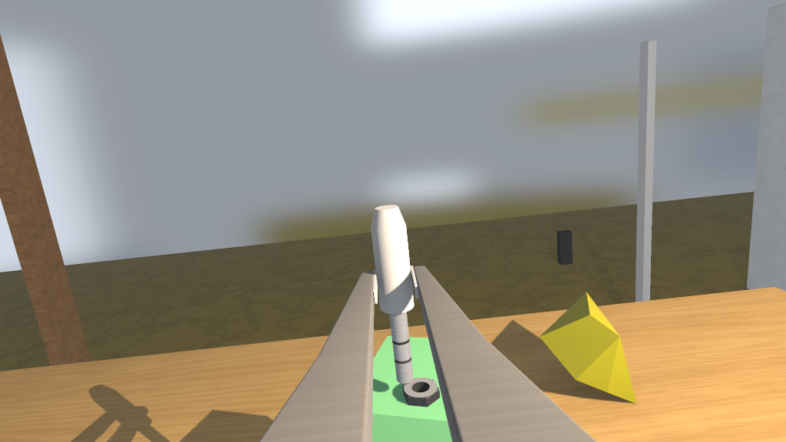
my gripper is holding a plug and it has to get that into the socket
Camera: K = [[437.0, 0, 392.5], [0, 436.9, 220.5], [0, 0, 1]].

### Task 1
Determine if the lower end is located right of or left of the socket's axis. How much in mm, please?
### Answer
Left, 5.5 mm

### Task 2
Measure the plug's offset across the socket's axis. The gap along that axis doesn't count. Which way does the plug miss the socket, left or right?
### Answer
left

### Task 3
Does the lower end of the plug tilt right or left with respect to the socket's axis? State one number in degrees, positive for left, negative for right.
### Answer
0
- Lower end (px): [405, 380]
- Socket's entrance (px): [420, 387]
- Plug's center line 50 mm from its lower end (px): [391, 253]
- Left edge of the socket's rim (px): [411, 388]
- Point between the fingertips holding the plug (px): [393, 273]
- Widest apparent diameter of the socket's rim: 18 px
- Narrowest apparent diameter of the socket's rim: 11 px
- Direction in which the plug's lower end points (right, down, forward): [0.10, 0.97, 0.22]
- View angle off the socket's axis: 57 deg
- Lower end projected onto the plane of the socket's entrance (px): [406, 388]
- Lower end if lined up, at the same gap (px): [419, 379]
